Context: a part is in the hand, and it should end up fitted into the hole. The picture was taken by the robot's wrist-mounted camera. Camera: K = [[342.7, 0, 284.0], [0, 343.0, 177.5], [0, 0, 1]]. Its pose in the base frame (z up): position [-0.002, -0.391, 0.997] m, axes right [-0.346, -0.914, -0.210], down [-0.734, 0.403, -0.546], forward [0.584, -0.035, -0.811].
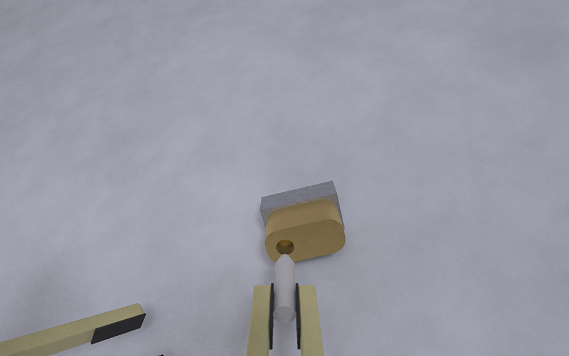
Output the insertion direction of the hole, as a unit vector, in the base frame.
[0.82, -0.19, -0.53]
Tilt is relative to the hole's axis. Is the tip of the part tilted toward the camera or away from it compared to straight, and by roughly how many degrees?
Toward the camera, 4°
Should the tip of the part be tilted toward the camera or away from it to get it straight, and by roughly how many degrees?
Away from the camera, 4°
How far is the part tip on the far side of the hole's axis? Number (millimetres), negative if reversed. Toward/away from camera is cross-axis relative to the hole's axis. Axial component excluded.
-5
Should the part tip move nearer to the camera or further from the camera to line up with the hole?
further
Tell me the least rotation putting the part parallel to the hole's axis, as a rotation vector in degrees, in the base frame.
[1, 3, 1]
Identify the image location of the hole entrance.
(285, 247)
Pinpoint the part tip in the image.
(284, 257)
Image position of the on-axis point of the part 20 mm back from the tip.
(284, 286)
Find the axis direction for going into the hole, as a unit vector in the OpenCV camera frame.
[0.00, -0.39, 0.92]
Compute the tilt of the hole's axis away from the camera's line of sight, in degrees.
34
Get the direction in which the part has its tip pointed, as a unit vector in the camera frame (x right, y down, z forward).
[0.00, -0.45, 0.90]
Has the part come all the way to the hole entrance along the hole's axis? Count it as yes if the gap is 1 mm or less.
no
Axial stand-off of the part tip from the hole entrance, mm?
17 mm
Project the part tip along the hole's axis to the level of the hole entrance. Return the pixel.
(284, 239)
